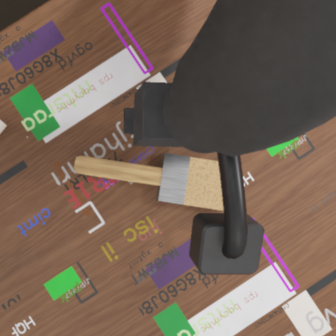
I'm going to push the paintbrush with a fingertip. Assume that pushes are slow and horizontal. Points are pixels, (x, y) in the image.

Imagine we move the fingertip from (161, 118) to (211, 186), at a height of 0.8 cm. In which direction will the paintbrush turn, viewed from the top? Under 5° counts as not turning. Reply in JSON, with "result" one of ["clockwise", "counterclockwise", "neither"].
{"result": "clockwise"}
